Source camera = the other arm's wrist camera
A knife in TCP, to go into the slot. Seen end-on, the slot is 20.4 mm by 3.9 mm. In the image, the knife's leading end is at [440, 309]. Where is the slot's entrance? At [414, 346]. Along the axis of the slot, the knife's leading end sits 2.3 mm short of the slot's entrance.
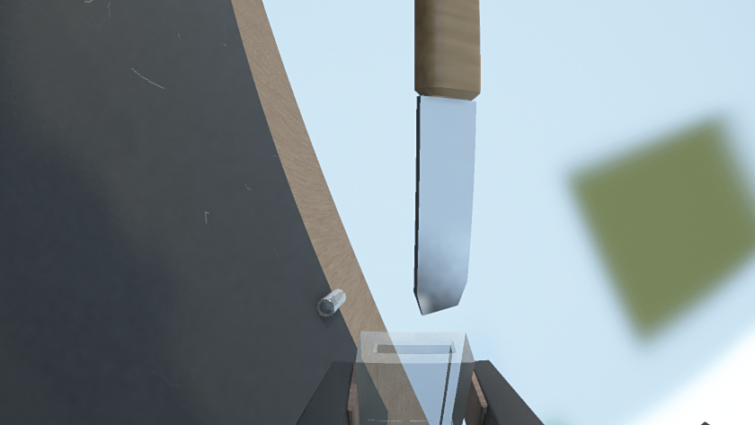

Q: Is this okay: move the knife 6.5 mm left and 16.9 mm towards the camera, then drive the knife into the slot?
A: Not yet. Turn the knife 28 degrees clockwise, as seen from its tail end. Then make that move, and guide it straight in.
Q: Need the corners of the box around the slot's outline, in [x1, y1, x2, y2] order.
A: [376, 342, 452, 350]
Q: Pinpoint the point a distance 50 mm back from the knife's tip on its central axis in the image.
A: [447, 143]
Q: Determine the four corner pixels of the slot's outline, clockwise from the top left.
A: [377, 342], [450, 342], [452, 350], [376, 350]
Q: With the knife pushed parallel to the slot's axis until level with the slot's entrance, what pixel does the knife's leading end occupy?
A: [439, 316]
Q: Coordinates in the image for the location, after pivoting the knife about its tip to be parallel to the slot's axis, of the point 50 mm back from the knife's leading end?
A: [451, 143]
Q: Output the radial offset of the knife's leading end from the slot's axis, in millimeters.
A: 18.1 mm
